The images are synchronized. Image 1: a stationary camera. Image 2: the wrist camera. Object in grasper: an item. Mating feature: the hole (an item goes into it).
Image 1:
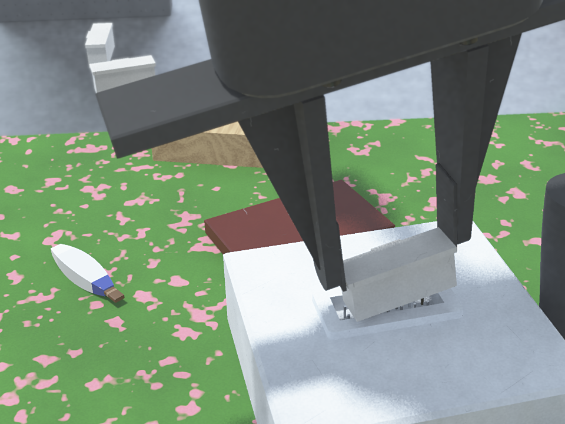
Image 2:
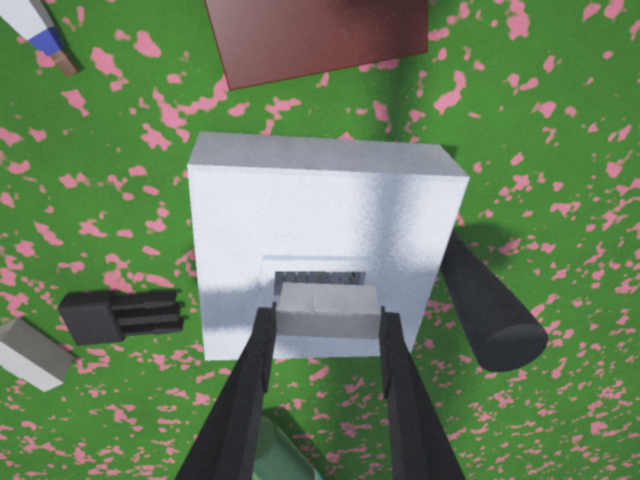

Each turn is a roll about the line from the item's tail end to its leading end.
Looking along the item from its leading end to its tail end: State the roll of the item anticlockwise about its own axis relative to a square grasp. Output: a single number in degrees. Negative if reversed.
0

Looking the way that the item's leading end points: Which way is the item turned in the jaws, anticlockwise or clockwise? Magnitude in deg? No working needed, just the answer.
0°
